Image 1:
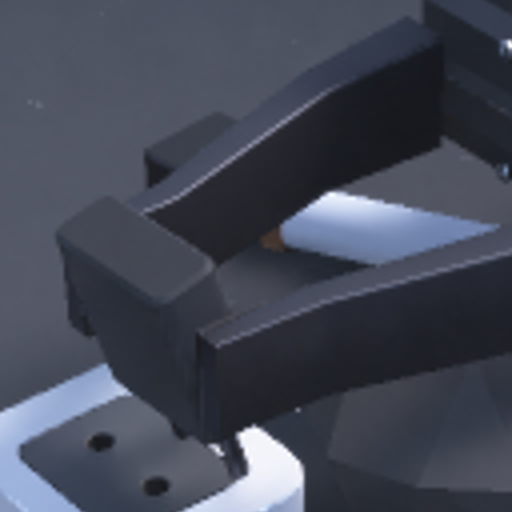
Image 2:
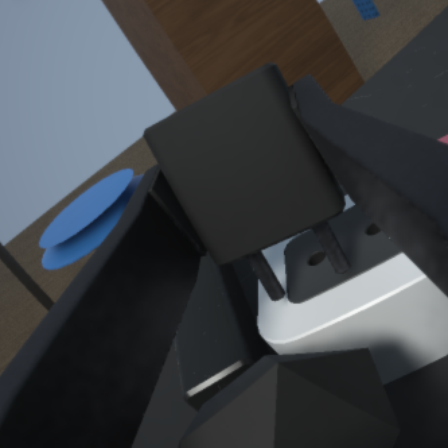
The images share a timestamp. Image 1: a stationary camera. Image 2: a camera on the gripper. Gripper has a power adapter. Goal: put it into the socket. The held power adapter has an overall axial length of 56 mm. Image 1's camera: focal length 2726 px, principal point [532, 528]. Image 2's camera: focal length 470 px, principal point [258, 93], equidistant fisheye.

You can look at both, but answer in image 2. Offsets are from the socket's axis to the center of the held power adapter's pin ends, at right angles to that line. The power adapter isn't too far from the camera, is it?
No, it isn't.
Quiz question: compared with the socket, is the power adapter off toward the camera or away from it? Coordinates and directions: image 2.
Toward it
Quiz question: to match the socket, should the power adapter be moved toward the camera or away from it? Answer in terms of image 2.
Away from it
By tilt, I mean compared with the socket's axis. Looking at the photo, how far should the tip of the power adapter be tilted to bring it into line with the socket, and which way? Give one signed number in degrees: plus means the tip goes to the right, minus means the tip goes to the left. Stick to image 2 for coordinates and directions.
6°
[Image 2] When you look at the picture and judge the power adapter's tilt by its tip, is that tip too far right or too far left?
The tip is too far left.
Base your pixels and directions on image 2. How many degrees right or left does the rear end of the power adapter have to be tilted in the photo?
6° left.
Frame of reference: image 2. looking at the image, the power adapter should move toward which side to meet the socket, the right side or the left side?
the right side
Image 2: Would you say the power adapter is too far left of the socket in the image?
Yes
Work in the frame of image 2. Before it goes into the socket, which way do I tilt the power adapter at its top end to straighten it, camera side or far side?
Camera side
